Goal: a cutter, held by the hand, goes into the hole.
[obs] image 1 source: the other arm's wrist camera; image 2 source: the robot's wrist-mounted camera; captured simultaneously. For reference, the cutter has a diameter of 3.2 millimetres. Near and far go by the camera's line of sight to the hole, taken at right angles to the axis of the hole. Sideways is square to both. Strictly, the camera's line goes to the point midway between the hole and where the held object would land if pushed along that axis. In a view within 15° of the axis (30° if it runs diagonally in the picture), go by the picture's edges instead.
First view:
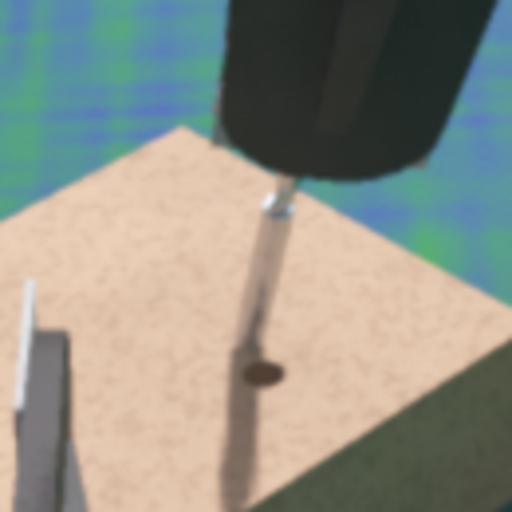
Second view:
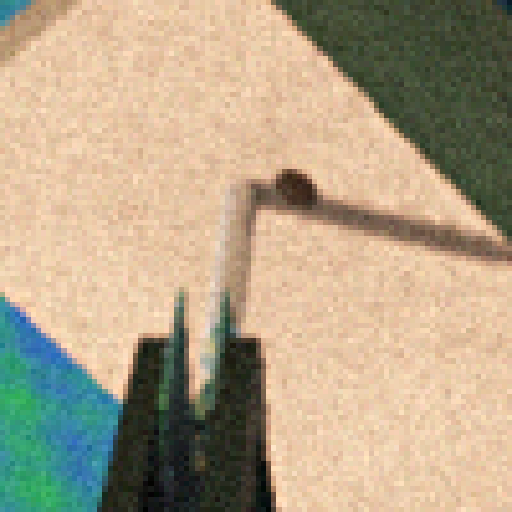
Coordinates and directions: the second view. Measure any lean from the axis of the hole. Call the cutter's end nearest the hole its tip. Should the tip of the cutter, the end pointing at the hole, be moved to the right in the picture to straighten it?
Yes

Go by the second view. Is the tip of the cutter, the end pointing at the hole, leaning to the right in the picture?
No

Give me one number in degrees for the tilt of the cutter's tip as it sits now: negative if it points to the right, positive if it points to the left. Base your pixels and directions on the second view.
+13°

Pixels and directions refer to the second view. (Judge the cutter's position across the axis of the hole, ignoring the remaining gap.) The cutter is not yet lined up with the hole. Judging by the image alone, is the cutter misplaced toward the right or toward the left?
Toward the left

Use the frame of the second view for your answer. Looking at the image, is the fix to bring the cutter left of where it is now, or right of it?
The fix is to bring it right.

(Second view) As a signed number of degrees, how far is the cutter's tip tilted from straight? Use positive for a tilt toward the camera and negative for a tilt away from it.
-19°

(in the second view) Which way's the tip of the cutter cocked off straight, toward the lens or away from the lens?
Away

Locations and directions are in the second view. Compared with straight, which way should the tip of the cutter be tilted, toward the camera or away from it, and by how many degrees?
Toward the camera, 19°

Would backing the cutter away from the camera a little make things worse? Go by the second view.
Yes

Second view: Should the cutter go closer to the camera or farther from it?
Closer

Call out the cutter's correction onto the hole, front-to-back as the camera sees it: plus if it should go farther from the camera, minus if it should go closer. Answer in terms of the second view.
-4.0 mm
